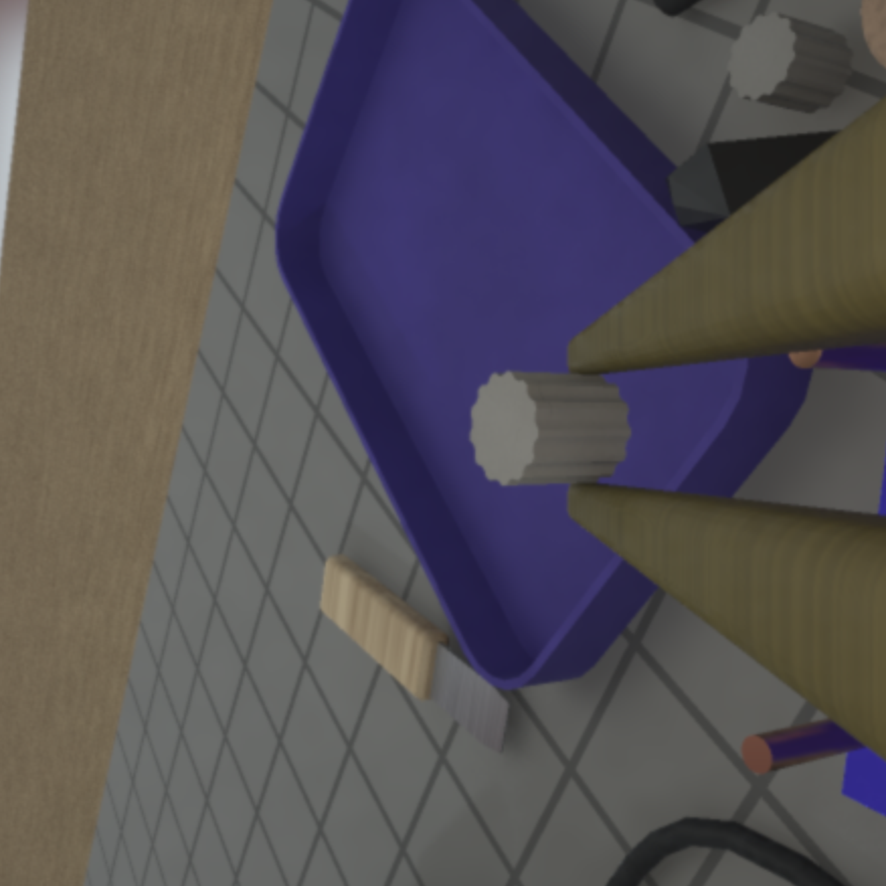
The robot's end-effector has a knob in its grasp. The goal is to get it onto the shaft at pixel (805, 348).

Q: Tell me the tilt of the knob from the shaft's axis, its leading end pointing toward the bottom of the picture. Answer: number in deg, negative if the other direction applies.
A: 0
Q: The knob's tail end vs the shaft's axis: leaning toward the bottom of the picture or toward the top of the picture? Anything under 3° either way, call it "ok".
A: ok
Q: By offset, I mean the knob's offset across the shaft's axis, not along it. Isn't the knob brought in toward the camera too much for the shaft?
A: No
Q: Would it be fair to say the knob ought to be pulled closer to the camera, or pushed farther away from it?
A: pulled
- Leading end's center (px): (593, 428)
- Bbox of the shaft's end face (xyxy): [788, 328, 822, 368]
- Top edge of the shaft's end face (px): (806, 328)
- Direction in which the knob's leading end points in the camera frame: [0.86, 0.00, 0.51]
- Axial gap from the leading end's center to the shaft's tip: 17.3 mm
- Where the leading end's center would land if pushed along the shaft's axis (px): (673, 428)
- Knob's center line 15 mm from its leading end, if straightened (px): (515, 428)
